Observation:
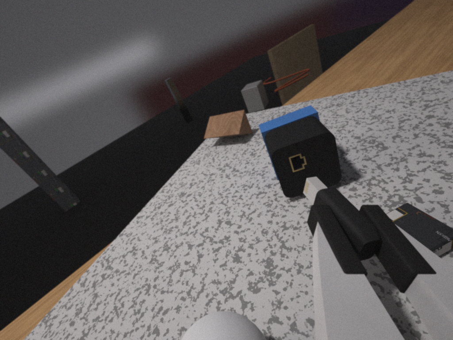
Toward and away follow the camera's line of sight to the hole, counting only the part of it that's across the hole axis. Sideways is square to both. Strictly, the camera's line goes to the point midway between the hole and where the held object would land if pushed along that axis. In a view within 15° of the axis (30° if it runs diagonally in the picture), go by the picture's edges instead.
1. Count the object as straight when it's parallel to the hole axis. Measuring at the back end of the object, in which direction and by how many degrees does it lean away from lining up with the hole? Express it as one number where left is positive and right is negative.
-11°

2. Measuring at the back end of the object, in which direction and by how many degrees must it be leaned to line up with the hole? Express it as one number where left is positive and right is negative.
+11°

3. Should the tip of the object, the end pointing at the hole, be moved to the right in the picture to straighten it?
Yes

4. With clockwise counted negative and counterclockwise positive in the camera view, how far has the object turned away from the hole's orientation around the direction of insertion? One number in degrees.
-22°

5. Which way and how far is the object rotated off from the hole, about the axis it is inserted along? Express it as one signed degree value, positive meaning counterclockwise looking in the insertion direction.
-22°

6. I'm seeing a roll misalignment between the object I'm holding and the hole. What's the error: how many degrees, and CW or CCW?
22° CW

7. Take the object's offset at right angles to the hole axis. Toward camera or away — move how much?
4.9 mm away from the camera.

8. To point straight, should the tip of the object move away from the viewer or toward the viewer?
away

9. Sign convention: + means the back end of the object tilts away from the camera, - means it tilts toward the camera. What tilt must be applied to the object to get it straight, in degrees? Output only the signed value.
-9

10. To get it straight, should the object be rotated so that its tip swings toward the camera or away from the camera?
Away from the camera
